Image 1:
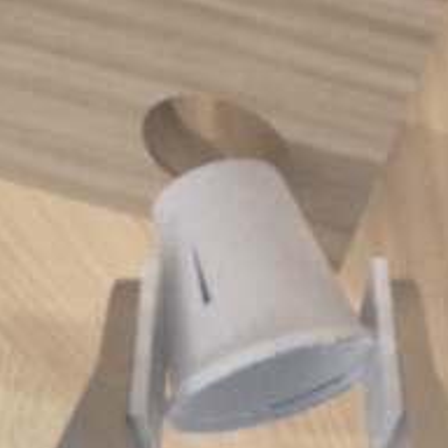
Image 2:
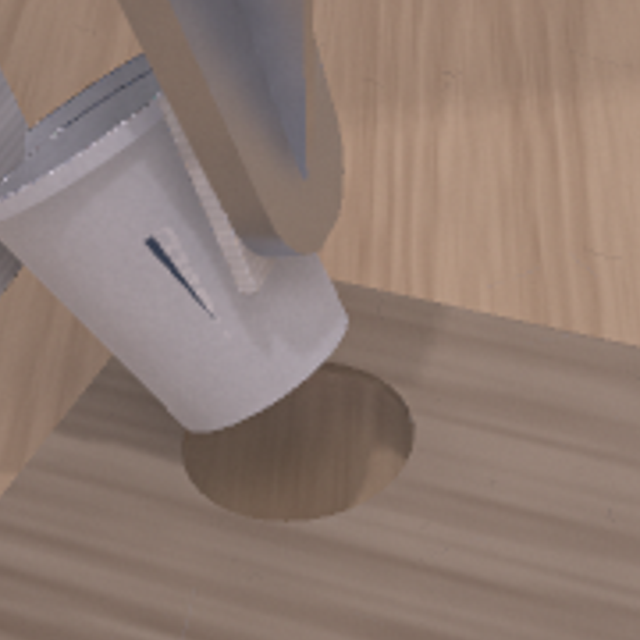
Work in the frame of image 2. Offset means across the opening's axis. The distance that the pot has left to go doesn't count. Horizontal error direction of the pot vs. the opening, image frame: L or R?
L

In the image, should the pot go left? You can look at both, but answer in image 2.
No

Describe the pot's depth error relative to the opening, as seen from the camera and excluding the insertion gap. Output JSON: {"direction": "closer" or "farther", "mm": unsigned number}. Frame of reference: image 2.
{"direction": "farther", "mm": 2.0}

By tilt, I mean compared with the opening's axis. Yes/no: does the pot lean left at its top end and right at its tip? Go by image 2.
yes

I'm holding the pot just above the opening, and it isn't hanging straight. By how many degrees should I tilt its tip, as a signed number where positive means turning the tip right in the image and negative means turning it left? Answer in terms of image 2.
-25°

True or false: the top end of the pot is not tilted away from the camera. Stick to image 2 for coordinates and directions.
False

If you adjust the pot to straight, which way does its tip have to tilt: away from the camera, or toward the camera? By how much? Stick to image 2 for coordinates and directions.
Away from the camera, 20 degrees
